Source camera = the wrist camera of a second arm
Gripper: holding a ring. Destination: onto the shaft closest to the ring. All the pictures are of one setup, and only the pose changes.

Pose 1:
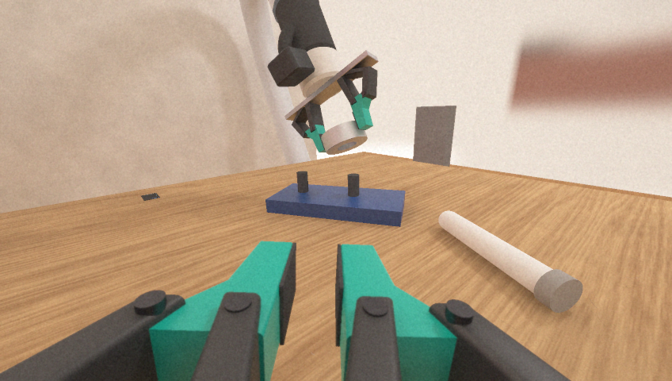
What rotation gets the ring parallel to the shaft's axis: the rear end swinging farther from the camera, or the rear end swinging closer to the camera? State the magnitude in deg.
Closer, 22.6°
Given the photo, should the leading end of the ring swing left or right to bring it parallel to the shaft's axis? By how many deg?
Left, 19.1°
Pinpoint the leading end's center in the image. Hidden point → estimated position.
[347, 146]
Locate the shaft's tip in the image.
[353, 174]

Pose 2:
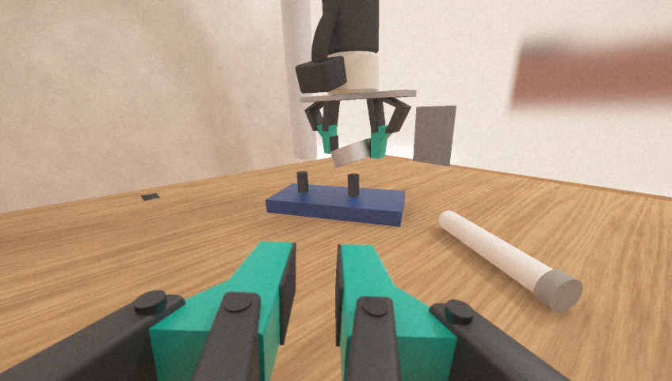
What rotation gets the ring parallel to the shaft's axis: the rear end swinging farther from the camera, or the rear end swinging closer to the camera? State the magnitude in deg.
Closer, 10.7°
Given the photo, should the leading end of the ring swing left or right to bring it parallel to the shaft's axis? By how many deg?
Left, 18.4°
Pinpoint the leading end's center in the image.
[356, 161]
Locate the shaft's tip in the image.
[353, 174]

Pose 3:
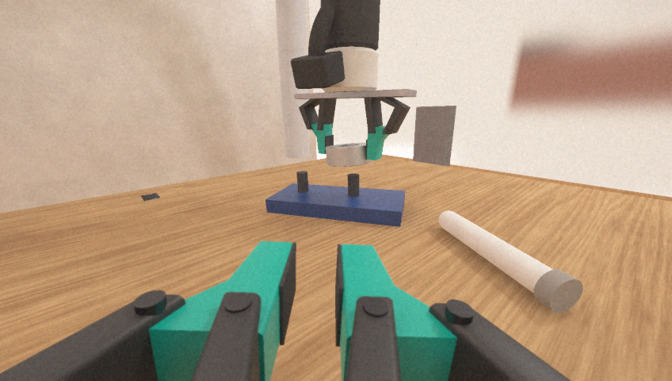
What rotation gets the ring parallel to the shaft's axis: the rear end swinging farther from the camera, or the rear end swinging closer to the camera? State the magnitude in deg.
Closer, 2.2°
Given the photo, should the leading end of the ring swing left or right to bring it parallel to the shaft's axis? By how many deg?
Left, 3.8°
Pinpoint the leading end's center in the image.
[349, 162]
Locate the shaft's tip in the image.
[353, 174]

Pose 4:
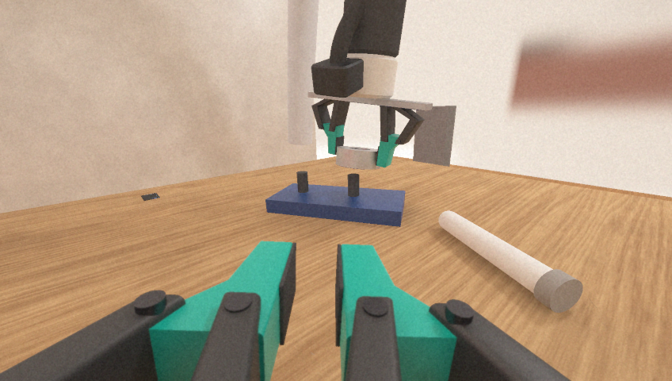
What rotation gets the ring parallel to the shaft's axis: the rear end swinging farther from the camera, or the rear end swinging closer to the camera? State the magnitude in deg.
Closer, 3.7°
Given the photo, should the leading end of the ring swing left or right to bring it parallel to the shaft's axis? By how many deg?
Right, 5.8°
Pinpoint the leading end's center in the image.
[357, 165]
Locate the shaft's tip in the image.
[353, 174]

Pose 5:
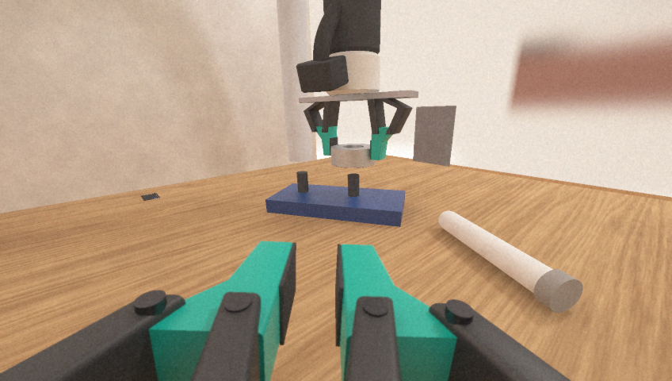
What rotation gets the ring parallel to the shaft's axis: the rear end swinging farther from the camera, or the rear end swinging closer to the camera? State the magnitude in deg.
0.0°
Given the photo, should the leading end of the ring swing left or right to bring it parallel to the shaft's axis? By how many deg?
0.0°
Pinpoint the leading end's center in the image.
[353, 163]
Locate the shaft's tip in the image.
[353, 174]

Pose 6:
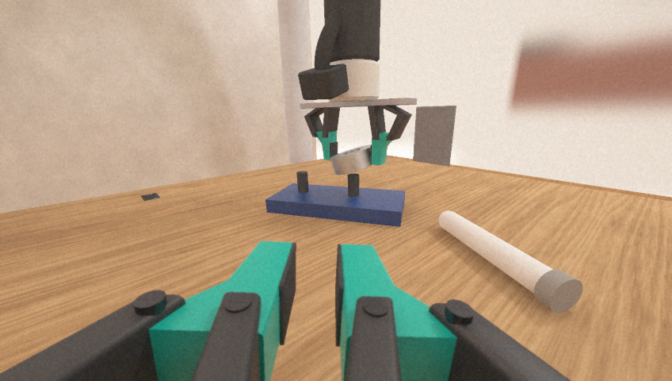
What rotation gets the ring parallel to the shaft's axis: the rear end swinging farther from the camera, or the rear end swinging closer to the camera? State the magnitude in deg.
Closer, 1.7°
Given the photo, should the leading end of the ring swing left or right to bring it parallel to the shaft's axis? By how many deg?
Left, 16.5°
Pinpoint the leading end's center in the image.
[355, 167]
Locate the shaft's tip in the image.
[353, 174]

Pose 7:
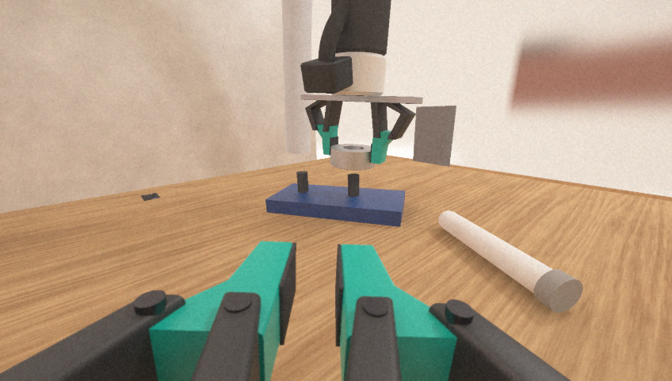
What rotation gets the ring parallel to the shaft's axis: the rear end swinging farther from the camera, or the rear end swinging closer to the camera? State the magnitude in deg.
Farther, 2.3°
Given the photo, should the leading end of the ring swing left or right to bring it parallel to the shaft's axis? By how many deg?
Right, 3.4°
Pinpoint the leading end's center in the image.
[352, 164]
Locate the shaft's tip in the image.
[353, 174]

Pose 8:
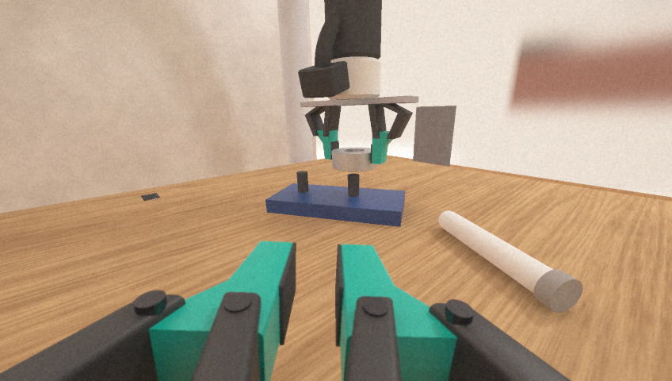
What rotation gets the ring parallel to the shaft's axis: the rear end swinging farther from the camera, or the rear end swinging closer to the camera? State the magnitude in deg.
0.0°
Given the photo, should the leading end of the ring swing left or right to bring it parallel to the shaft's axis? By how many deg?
0.0°
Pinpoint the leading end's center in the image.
[354, 166]
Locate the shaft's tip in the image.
[353, 174]
